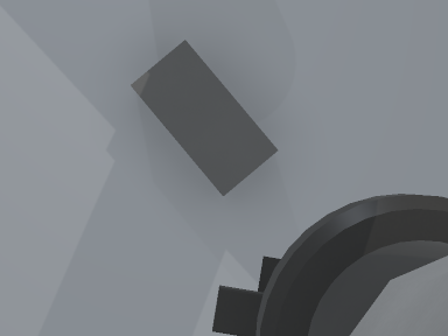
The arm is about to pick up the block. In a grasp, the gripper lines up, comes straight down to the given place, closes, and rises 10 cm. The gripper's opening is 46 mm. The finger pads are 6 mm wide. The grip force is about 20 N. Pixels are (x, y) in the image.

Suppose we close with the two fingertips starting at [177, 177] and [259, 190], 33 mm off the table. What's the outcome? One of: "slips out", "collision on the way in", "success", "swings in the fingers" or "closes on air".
slips out
